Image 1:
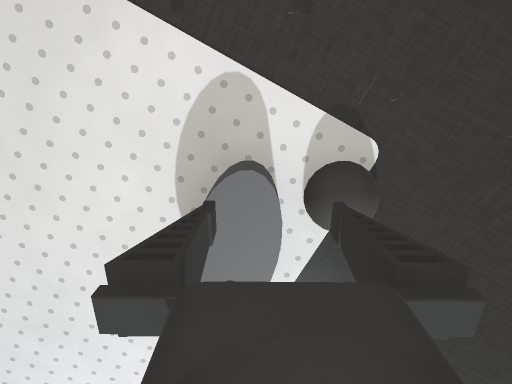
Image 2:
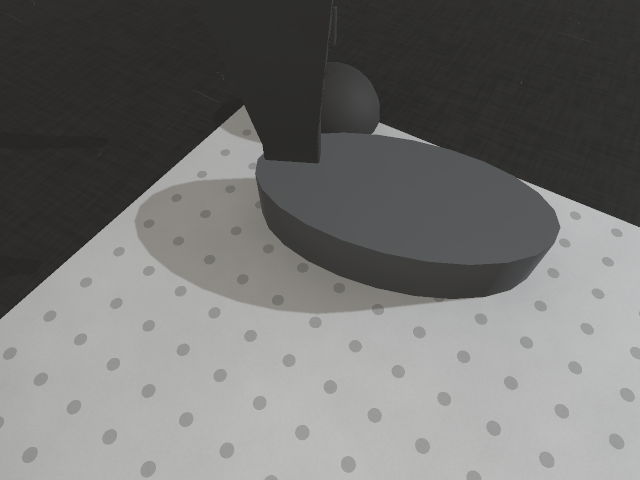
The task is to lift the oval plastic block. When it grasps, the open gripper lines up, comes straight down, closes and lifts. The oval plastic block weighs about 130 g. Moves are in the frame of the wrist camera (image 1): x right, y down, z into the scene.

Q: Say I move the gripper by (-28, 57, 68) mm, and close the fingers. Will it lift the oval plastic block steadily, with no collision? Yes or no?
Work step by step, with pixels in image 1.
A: Open fingertips: (193, 282) and (272, 282)
Their height above the table: 6 mm
Way in: clear.
The fingers overlap it by 20 mm from their tips.
Width at the pads: 51 mm
Once gripped, the pads press on it about 15° from head-on.
Weight: about 130 g
Center of mass: (235, 244), 38 mm horizontally from the middle of where it's gripped
The pads can hold that.
Answer: Yes
